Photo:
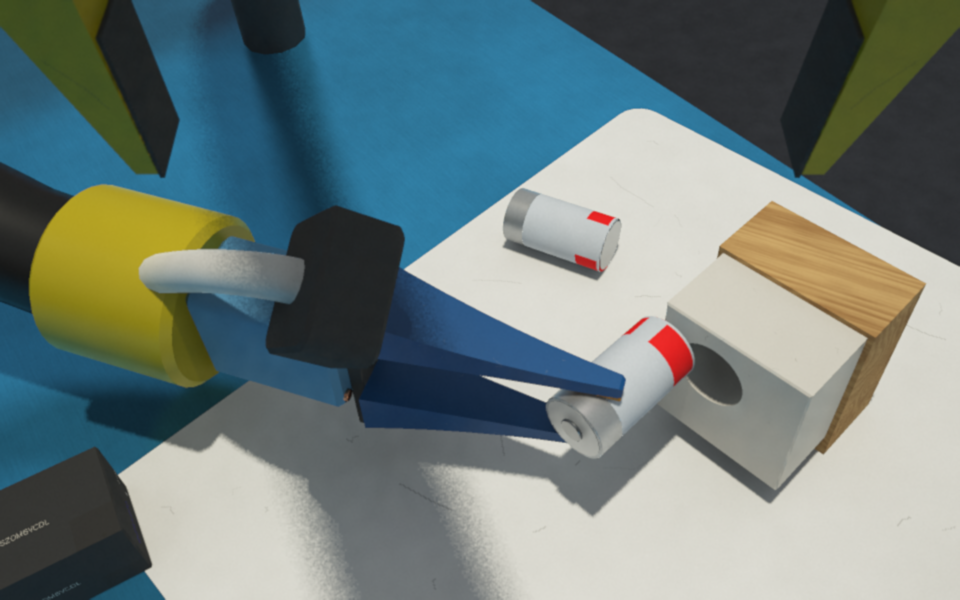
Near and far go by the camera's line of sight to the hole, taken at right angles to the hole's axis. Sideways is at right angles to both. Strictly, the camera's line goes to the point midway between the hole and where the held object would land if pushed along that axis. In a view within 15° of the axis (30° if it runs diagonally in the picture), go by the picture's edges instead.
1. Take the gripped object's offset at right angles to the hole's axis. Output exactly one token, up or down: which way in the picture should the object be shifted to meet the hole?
down
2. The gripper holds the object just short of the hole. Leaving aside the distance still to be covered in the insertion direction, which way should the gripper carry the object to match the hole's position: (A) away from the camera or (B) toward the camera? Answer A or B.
B
